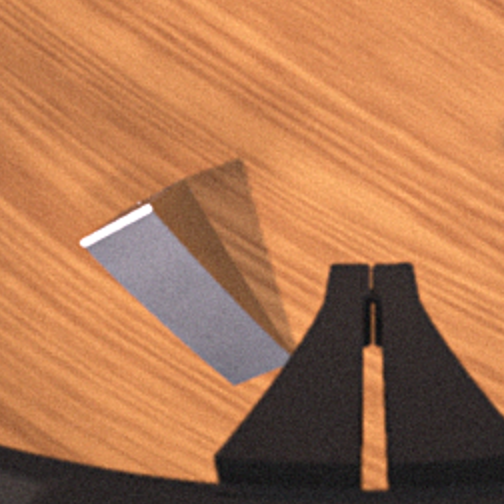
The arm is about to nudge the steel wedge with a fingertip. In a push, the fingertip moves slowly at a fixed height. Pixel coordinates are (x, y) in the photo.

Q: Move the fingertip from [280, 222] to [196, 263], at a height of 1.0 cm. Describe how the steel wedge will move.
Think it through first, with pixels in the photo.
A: In the photo, it goes mostly left.
The center of mass is at [183, 273]. Projected to the push's height, it's at [186, 269].
The push's line passes through the center of mass.
Pushing left, through the center of mass, slides it with almost no turn.
Answer: It slides along with almost no turn.
